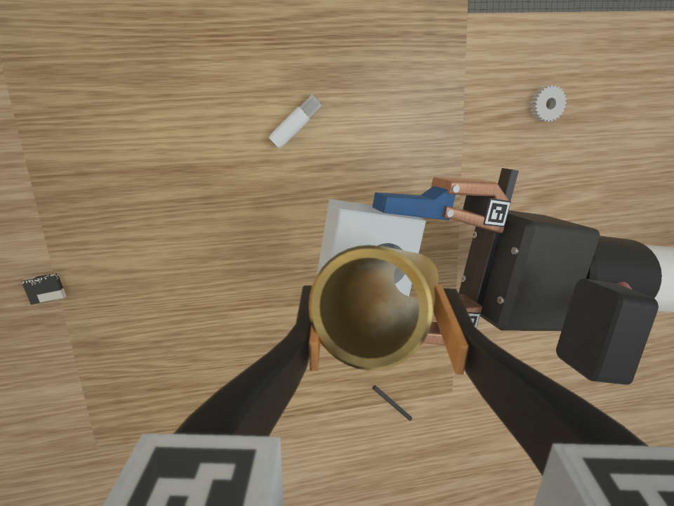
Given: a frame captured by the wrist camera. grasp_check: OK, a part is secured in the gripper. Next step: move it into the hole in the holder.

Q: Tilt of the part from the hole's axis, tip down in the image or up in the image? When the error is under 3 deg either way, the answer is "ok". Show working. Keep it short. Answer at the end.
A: Tip at (413, 277)
50 mm back along its center line: (404, 283)
If it were straight, that would be at (458, 319)
The difference has a component of 33.8 px up in the image
At about 2.39 px/mm, that's 33.8 / 2.39 = 14.1 mm
Its rear end leans asin(14.1 / 50) = 16° that way, so its tip points down in the image
Answer: down
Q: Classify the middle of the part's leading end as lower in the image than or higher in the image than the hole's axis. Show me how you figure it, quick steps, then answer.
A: Tip at (413, 277), hole at (385, 265)
Gap along the axis ≈ 34.3 mm
Pushed straight in, it lands at (392, 257)
Its miss has a component of 7.2 px up in the image
Scale that way ≈ 1.64 px/mm
Offset = 7.2 / 1.64 = 4.4 mm
Answer: higher
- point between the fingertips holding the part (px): (378, 295)
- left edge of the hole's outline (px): (363, 266)
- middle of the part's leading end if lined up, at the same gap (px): (405, 286)
